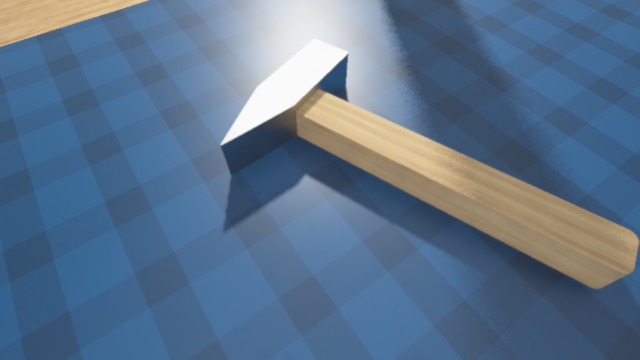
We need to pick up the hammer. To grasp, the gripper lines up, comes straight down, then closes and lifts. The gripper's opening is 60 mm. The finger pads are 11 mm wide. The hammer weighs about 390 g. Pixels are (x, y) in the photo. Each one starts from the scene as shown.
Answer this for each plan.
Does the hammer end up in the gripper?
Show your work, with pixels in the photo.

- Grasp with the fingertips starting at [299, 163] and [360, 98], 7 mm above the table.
Way in: clear.
The fingers overlap it by 11 mm from their tips.
Width at the pads: 21 mm
Once gripped, the pads press on it head-on.
Weight: about 390 g
Center of mass: [307, 104], 21 mm horizontally from the middle of where it's gripped
The pads can hold that.
Answer: Yes.

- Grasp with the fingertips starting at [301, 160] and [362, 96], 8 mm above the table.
Way in: clear.
The fingers overlap it by 11 mm from their tips.
Width at the pads: 21 mm
Once gripped, the pads press on it head-on.
Weight: about 390 g
Center of mass: [307, 104], 20 mm horizontally from the middle of where it's gripped
The pads can hold that.
Answer: Yes.
